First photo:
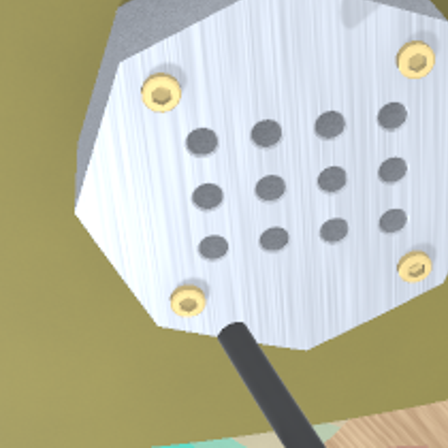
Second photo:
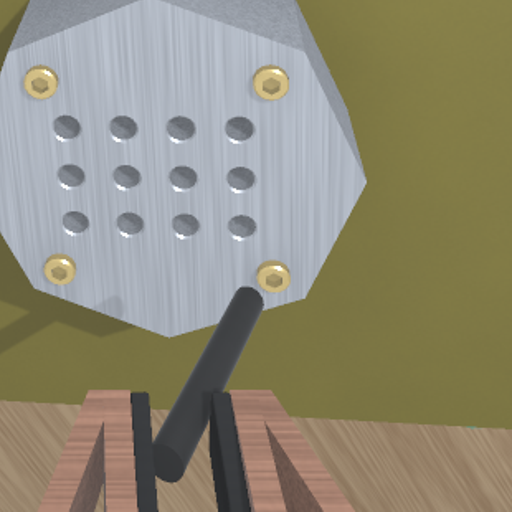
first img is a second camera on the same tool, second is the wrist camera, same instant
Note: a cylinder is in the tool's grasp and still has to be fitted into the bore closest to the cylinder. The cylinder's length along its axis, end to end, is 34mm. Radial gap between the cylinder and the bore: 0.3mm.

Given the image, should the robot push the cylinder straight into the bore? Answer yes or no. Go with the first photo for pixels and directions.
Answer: No. Tilt the cylinder's rear end 17° left and 14° towards the camera, pivoting on its tip. Shift the cylinder 2.6 mm towards the camera. Then guide it straight in.
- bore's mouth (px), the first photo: (208, 197)
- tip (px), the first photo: (232, 332)
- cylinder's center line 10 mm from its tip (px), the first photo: (265, 386)
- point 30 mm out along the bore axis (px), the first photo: (230, 313)
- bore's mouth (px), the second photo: (240, 180)
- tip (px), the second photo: (249, 300)
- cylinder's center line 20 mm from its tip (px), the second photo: (204, 386)
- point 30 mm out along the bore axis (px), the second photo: (248, 310)
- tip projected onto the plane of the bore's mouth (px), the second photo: (241, 167)
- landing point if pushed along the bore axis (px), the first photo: (209, 211)
